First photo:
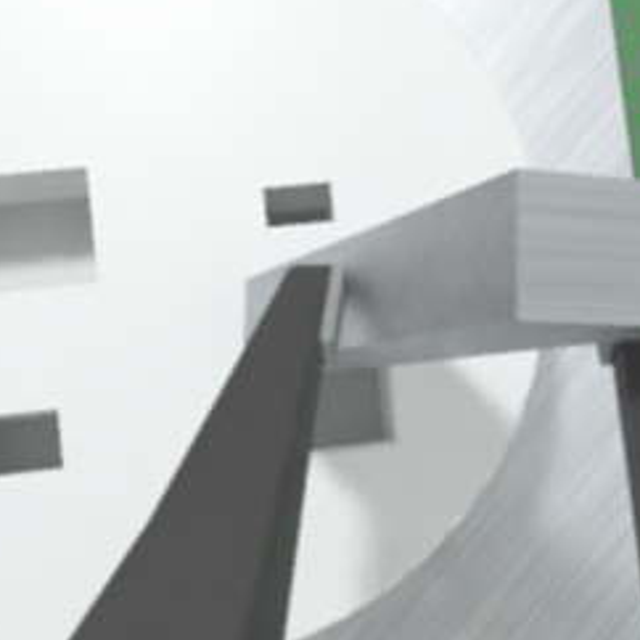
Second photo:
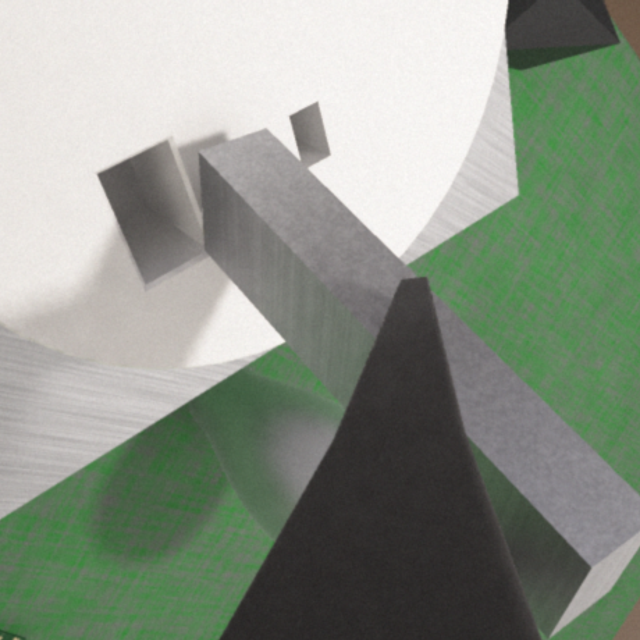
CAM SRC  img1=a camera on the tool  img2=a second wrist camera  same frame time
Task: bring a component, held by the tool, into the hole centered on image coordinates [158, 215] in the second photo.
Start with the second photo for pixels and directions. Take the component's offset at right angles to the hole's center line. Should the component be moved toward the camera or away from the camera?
toward the camera
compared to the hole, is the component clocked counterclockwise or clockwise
clockwise
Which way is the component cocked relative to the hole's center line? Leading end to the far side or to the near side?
Near side
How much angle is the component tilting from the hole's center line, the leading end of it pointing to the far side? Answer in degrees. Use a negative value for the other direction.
-13
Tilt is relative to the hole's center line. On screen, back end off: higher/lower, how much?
Lower, 12°
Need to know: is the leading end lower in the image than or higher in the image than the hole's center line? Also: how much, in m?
0.0133 m higher
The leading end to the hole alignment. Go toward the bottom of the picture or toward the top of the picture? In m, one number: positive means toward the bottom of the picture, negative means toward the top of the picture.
+0.0133
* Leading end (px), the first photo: [312, 324]
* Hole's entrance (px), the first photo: [321, 407]
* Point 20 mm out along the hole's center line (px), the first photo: [322, 405]
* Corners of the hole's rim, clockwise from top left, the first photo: [246, 373], [385, 357], [395, 441], [254, 458]
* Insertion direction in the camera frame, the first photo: [-0.13, 0.11, 0.99]
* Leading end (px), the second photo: [234, 191]
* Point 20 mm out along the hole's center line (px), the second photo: [205, 249]
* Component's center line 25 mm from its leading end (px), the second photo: [301, 261]
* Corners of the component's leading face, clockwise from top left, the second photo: [198, 151], [266, 127], [266, 225], [204, 250]
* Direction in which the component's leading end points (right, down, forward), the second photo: [-0.63, -0.67, 0.39]
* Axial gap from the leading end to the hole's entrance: 0.0055 m
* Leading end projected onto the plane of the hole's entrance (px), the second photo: [221, 183]
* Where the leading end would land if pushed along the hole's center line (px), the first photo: [312, 326]
